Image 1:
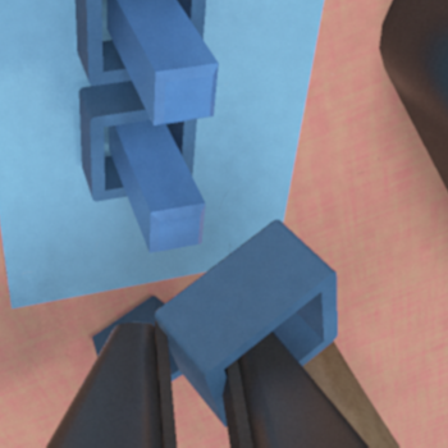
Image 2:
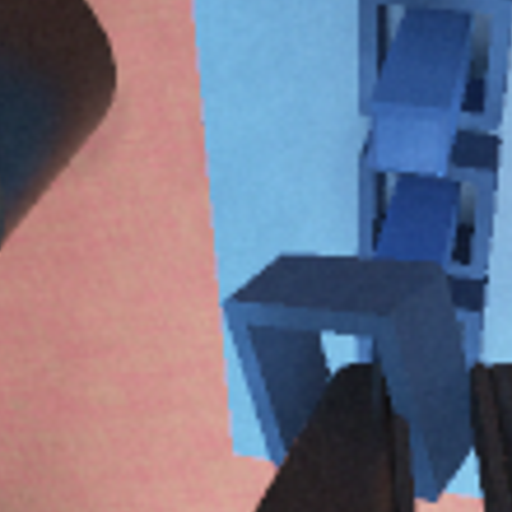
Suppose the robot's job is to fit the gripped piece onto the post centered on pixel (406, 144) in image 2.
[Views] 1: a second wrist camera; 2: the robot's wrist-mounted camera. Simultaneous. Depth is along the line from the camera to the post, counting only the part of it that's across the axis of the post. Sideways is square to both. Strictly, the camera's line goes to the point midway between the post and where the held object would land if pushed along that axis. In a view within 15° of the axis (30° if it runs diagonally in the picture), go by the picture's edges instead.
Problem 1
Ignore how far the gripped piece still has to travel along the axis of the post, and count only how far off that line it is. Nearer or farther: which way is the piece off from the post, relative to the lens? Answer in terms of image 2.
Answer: Farther

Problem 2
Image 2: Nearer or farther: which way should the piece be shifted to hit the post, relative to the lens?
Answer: Nearer

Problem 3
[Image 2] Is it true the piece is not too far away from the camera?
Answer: No

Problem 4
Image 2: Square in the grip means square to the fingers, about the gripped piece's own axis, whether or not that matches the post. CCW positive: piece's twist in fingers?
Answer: +17°

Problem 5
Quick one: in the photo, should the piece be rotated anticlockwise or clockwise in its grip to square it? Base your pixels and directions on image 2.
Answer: It should be rotated clockwise in its grip.

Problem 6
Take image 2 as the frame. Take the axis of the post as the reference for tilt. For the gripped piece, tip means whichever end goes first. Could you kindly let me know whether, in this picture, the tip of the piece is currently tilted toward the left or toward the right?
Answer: The tip is tilted toward the right.

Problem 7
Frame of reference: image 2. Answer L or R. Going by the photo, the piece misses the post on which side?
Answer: R

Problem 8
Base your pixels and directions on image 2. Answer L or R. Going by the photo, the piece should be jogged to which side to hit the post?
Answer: L

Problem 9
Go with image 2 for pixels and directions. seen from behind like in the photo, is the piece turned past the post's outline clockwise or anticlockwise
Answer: anticlockwise

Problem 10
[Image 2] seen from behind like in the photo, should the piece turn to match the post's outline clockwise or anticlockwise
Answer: clockwise

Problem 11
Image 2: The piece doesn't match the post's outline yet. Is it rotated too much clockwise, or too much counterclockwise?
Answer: It's rotated too much counterclockwise.
